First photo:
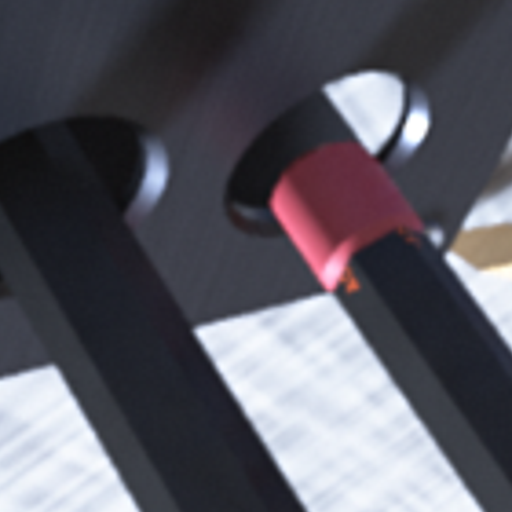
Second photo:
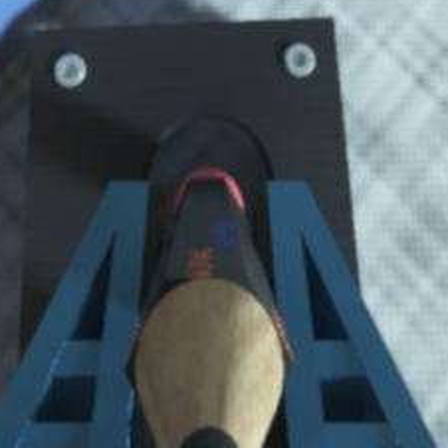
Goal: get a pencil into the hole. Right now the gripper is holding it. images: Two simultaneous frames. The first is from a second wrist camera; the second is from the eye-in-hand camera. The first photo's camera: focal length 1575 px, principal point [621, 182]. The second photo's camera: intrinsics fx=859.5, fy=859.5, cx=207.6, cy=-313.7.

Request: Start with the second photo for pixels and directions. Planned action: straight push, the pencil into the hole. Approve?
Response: Yes. It's lined up and straight, so guide it straight in.
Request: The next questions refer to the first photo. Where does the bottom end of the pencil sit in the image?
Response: [316, 172]
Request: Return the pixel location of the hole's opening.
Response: [328, 157]
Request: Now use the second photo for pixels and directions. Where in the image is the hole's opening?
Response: [207, 186]
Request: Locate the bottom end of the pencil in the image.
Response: [208, 204]
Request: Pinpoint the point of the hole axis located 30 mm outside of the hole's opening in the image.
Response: [208, 211]
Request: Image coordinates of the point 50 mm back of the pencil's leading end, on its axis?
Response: [208, 271]
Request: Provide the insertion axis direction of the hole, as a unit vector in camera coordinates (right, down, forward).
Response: [0.00, 0.44, 0.90]
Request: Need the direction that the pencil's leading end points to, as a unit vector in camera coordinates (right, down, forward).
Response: [0.00, 0.44, 0.90]
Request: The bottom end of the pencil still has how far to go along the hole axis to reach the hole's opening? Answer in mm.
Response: 1.2 mm
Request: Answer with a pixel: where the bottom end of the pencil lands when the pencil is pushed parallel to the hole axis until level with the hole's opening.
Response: [208, 203]
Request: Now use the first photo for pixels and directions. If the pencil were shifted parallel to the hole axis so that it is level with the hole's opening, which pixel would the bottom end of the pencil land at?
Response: [308, 161]
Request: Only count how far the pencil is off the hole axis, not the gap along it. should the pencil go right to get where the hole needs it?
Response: yes
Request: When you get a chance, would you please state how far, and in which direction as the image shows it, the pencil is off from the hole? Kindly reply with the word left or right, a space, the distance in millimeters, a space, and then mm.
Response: left 1.4 mm
